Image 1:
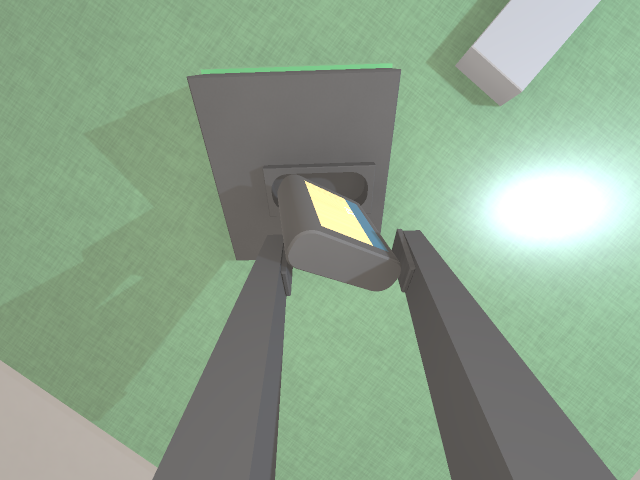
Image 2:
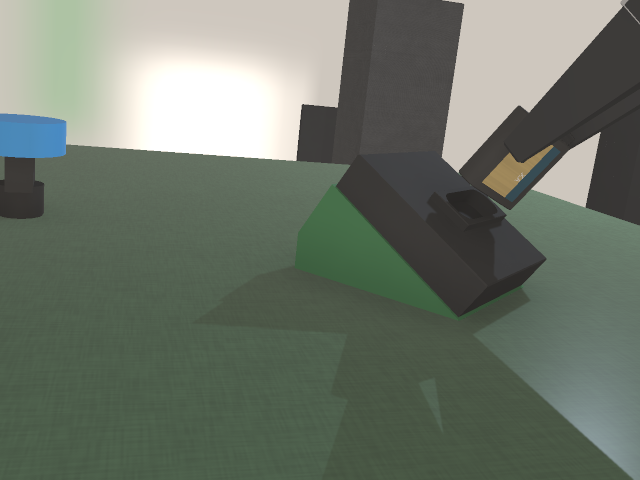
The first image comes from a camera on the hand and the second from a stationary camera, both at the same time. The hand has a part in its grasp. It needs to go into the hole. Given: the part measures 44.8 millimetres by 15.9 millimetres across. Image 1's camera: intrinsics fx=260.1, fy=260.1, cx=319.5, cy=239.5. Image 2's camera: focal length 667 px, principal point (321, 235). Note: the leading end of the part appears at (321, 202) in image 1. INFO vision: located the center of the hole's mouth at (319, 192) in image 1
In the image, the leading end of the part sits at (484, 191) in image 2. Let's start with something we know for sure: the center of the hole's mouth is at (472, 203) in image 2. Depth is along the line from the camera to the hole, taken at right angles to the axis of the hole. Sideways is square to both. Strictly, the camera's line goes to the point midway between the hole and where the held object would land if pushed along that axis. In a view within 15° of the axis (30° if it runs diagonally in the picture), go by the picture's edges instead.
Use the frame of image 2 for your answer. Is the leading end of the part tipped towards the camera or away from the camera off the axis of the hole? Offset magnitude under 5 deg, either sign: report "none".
Towards
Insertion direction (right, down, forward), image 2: [-0.51, 0.70, 0.49]
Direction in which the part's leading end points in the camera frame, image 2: [-0.61, 0.71, 0.35]
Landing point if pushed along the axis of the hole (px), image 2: (473, 204)

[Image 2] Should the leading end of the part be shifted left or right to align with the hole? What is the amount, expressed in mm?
Left, 0.7 mm
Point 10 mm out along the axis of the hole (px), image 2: (483, 191)

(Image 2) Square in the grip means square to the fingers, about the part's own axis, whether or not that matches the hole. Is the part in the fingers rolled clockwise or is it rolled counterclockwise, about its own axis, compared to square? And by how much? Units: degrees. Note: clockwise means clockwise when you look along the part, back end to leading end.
Clockwise, 31 deg
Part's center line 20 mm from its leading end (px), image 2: (508, 165)
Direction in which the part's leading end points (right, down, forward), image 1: [-0.19, -0.56, 0.81]
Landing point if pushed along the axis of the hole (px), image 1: (321, 193)

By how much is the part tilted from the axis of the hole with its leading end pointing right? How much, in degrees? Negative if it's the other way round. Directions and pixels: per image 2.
-3

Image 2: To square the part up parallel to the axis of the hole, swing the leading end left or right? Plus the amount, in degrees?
Right, 3 deg

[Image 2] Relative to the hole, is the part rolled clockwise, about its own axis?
Yes
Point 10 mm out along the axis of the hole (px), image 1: (320, 201)
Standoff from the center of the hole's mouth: 10.4 mm

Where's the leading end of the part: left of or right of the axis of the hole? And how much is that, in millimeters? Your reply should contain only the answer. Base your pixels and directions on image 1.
Right, 0.6 mm
